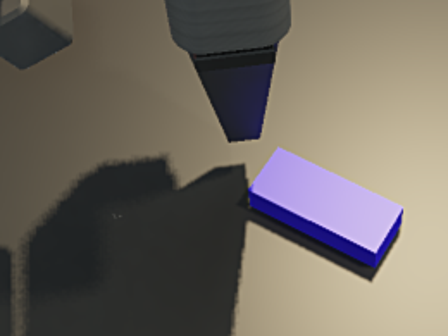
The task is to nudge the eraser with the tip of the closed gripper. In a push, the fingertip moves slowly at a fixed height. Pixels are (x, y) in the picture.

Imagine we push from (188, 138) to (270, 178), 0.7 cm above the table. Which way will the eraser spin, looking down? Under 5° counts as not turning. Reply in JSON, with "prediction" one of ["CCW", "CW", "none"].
{"prediction": "none"}
